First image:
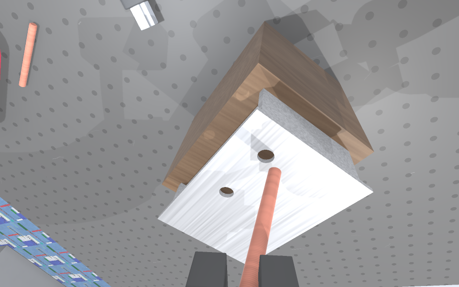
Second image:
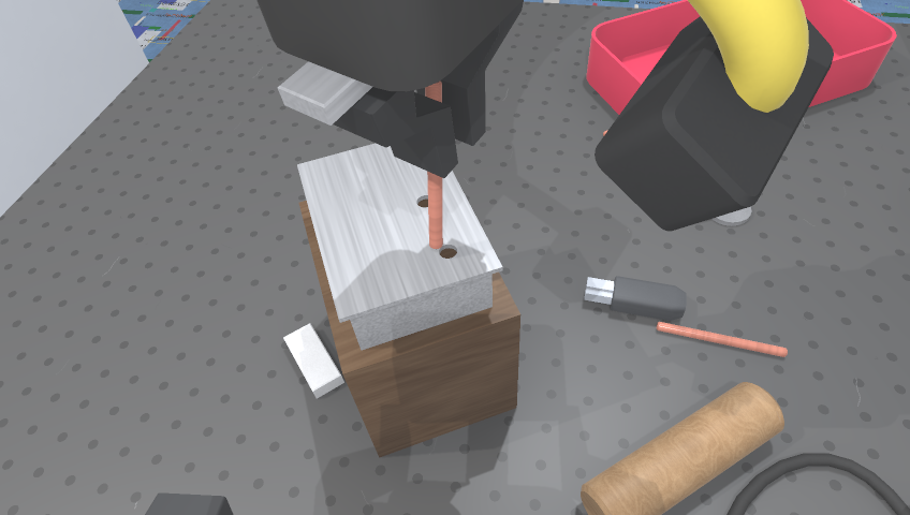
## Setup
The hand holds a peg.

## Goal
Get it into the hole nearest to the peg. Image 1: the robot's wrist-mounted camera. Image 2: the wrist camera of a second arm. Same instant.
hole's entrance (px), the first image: (265, 156)
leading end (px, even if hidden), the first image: (275, 170)
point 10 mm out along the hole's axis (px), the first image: (265, 173)
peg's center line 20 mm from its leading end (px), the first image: (266, 210)
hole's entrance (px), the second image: (448, 251)
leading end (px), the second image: (436, 245)
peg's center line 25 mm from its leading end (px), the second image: (435, 191)
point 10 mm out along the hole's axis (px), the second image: (446, 233)
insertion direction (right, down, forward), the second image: [0.06, 0.63, 0.77]
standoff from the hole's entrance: 5.8 mm
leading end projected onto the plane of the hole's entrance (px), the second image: (437, 255)
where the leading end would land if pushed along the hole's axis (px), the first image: (275, 161)
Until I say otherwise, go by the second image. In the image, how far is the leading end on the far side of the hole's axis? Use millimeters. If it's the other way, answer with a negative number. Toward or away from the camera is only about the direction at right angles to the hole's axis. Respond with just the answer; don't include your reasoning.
-1.6
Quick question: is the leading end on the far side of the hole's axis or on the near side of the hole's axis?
near side
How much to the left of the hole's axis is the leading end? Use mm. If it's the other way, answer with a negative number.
4.2
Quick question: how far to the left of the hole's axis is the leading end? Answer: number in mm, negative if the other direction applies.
4.2
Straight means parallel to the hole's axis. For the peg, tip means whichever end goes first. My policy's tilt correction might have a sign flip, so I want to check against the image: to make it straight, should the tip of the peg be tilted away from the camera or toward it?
The tip should be tilted away from the camera.
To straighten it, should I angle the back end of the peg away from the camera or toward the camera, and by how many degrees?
Toward the camera, 7 degrees
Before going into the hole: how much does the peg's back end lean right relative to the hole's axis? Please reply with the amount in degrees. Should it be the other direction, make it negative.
5
